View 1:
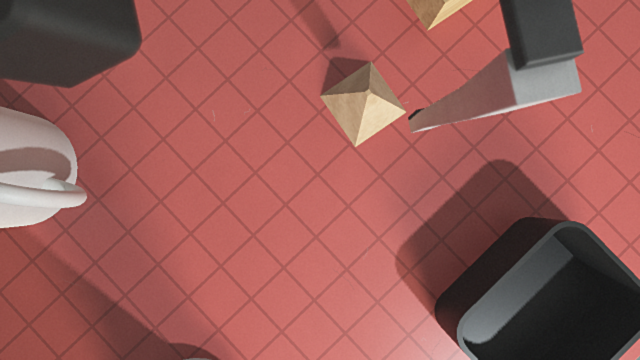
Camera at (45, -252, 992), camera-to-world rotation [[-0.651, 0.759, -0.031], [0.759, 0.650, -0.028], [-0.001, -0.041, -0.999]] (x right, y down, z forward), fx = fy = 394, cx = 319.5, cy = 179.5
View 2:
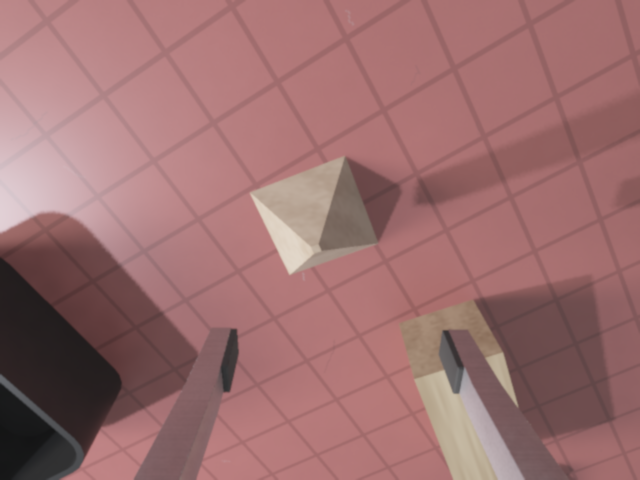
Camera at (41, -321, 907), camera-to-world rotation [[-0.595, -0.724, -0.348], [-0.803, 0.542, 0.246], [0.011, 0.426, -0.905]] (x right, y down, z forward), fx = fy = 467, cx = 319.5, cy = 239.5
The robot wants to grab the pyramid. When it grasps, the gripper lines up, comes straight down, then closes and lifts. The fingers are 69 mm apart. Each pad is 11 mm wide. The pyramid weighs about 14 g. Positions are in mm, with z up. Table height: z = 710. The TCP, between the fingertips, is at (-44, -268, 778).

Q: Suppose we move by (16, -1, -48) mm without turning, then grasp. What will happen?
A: It slips out of the fingers as they lift.

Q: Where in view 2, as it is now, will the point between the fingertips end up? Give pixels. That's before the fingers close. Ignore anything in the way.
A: (313, 243)
